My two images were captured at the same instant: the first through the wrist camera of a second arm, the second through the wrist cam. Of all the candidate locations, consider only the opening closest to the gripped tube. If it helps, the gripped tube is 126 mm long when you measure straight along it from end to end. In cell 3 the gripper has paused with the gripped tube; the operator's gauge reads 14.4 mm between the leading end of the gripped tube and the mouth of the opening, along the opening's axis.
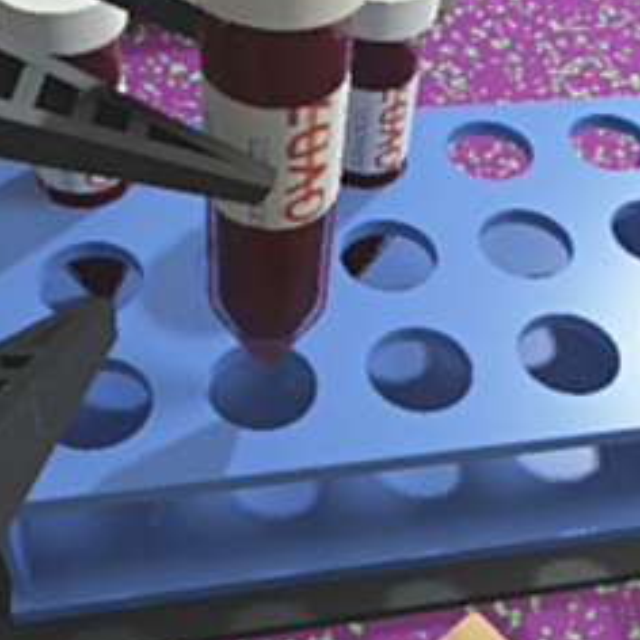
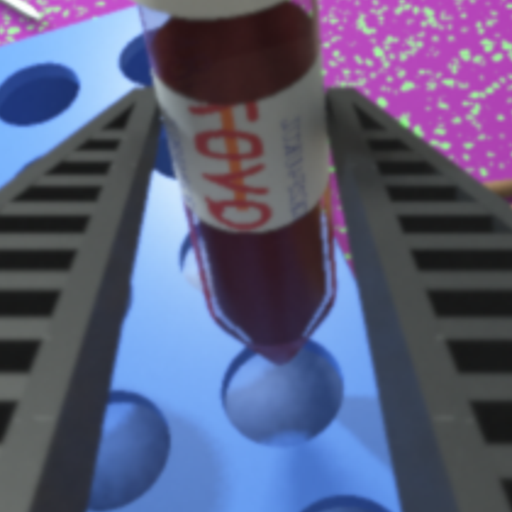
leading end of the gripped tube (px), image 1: [266, 355]
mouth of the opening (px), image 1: [262, 384]
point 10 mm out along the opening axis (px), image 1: [262, 361]
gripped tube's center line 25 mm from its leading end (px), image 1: [268, 292]
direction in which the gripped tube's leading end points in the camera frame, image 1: [-0.10, 0.62, 0.78]
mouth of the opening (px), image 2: [282, 388]
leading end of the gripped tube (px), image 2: [280, 351]
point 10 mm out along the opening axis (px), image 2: [277, 366]
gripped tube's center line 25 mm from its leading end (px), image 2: [270, 288]
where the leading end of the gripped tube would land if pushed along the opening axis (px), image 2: [287, 383]
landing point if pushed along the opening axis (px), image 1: [265, 389]
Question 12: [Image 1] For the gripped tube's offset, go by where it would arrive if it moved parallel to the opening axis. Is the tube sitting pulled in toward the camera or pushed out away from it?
Pulled in toward the camera, 1.4 mm.
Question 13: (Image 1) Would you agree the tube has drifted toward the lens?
Yes
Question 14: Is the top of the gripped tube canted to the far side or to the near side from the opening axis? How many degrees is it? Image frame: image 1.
2° to the near side
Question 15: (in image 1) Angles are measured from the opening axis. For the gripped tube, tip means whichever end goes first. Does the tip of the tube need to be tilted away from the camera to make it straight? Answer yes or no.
no
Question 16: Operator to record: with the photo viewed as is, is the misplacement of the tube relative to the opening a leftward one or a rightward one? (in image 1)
Rightward
